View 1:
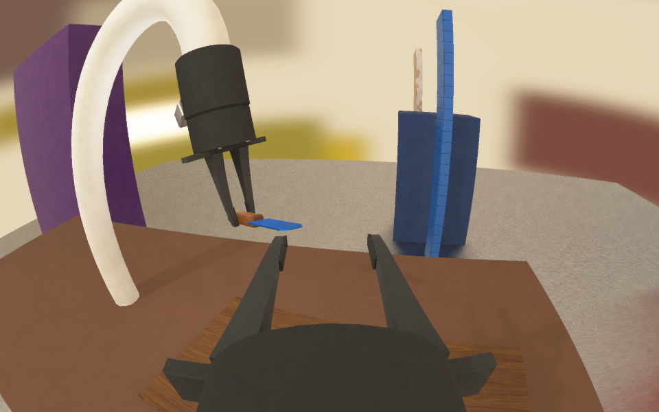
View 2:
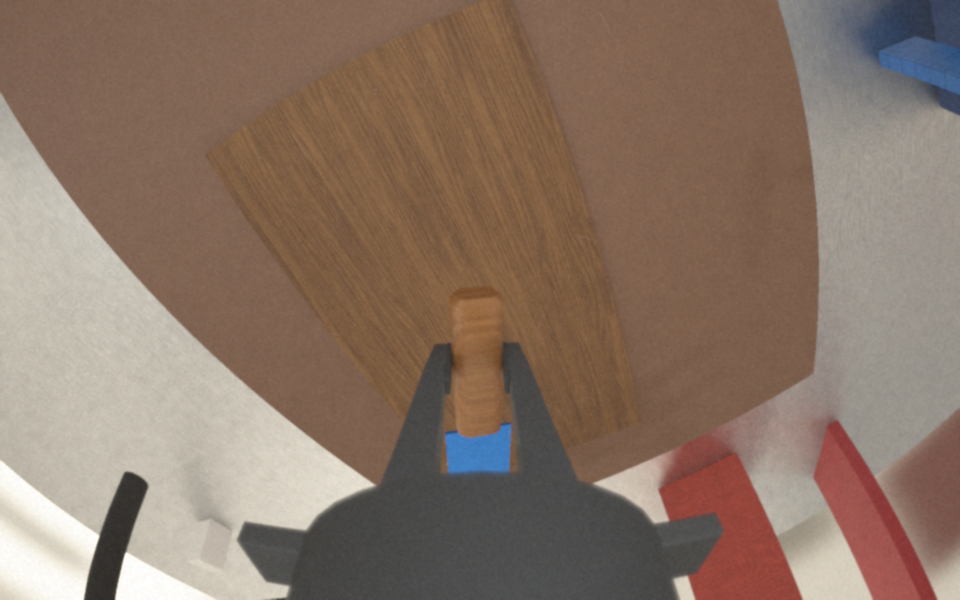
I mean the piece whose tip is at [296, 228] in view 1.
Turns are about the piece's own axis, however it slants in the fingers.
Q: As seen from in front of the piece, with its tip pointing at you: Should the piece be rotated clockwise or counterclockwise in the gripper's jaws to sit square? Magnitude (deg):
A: counterclockwise, 11°

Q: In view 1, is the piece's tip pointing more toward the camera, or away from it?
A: toward

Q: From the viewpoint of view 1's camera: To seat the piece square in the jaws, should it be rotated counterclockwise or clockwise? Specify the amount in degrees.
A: counterclockwise, 11°

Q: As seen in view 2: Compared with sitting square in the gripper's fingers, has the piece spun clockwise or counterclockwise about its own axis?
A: counterclockwise

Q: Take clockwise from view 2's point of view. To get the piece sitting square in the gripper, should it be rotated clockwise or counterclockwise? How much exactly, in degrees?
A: clockwise, 11°
